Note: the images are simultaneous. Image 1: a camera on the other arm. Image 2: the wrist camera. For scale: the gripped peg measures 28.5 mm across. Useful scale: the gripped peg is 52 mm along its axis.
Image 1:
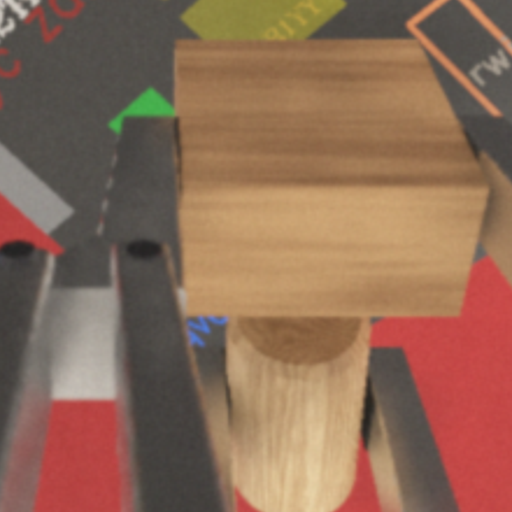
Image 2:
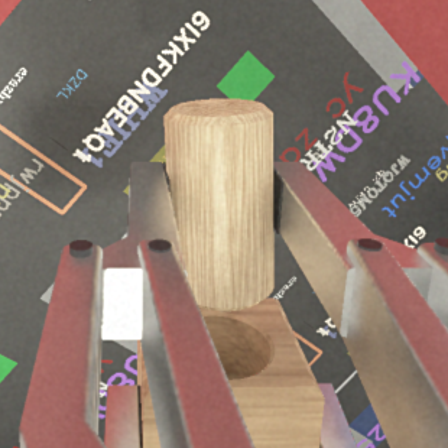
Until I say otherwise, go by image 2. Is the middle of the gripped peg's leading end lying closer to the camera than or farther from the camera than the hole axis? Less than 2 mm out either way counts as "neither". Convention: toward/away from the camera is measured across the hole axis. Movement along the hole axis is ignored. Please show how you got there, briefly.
Image 2: tip at [222, 288], hole at [219, 342]
Image 1: tip at [298, 314], hole at [304, 242]
Let g be the gap along the axis, d the offset away from image 2's camera, and s the offset to the right in image 2
s ≈ -0.1 mm
In image 2 it looks 14.4 mm out along the axis: 0.81 g + 0.59 d = 14.4
In image 1 it looks 14.0 mm out along the axis: 0.75 g - 0.6 d + 0.26 s = 14.0
Solving: g = 18.2 mm, d = -0.6 mm
Answer: neither

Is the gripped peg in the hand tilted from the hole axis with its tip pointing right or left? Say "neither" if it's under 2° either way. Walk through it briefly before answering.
Tip at [222, 288]
50 mm back along its center line: [217, 116]
If it were straight, that would be at [231, 119]
The difference has a component of 13.9 px left
At about 3.86 px/mm, that's 13.9 / 3.86 = 3.6 mm
Its tail end leans asin(3.6 / 50) = 4° that way, so its tip points right
Answer: right

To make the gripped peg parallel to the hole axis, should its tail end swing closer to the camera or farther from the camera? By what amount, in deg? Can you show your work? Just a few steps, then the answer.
Tip at [222, 288]
50 mm back along its center line: [217, 116]
If it were straight, that would be at [231, 119]
The difference has a component of 2.7 px farther from the camera
At about 1.0 px/mm, that's 2.7 / 1.0 = 2.7 mm
Its tail end leans asin(2.7 / 50) = 3° that way, so its tip points closer to the camera
Answer: 3° closer
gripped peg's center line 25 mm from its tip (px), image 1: [294, 392]
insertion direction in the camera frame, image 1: [0.00, -0.86, -0.52]
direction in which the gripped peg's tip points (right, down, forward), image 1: [-0.06, -0.82, -0.57]
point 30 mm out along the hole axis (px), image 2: [224, 250]
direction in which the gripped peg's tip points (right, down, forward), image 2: [0.06, 0.97, 0.22]
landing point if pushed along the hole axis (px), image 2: [219, 343]
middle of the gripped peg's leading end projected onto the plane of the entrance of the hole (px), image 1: [305, 244]

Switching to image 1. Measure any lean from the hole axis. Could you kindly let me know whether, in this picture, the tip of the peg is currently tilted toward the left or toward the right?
The tip is tilted toward the left.

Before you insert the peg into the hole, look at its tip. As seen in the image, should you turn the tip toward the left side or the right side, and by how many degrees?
The right side, 3 degrees
